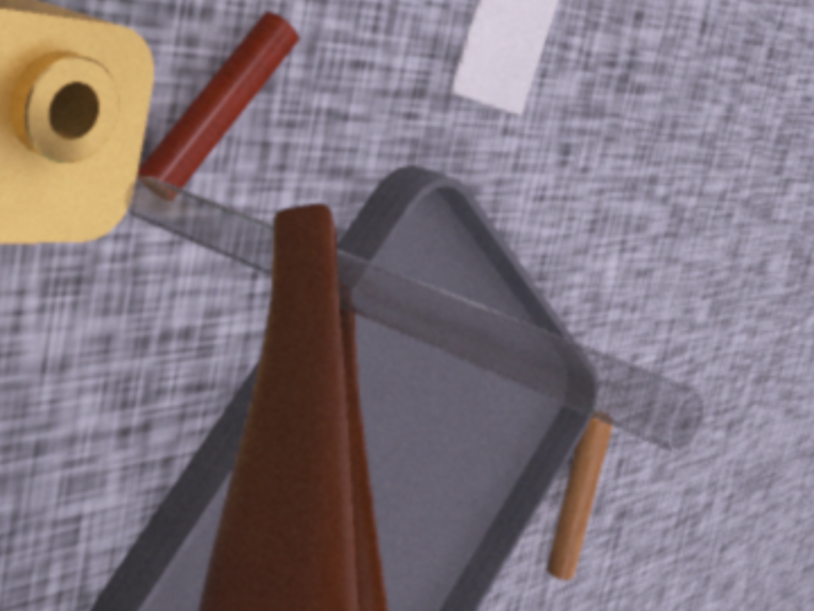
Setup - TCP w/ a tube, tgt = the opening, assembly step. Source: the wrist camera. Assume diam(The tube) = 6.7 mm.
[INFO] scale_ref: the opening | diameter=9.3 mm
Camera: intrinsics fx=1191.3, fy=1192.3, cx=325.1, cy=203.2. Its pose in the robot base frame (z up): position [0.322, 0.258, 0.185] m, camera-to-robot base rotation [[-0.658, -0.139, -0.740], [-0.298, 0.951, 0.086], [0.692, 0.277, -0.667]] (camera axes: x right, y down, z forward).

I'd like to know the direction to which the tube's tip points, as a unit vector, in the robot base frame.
[-0.03, 0.03, -1.00]

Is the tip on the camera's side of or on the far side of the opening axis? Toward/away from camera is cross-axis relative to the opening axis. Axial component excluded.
Far side

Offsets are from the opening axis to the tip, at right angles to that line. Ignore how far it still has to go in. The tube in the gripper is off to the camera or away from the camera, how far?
Away from the camera, 9 mm.

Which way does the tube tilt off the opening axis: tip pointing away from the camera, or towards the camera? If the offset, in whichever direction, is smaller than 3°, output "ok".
ok

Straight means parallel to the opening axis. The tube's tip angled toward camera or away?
away

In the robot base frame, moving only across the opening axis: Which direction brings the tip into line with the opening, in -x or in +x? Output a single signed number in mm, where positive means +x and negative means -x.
+8

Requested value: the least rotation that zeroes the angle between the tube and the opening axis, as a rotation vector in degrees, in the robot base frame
[-2, -2, 0]

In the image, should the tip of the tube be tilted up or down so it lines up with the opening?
up

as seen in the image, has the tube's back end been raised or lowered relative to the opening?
it's been raised.

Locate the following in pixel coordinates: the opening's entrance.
[74, 110]

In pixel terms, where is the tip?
[143, 197]

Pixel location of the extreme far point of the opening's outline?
[96, 121]

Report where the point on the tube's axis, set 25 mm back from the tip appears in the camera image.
[245, 239]

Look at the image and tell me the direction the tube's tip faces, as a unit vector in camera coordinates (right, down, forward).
[-0.68, -0.24, 0.69]

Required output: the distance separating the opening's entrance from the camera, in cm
18.9 cm

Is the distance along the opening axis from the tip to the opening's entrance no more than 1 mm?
No

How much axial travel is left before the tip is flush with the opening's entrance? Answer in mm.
12 mm

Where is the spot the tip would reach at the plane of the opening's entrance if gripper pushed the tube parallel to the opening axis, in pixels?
[98, 176]
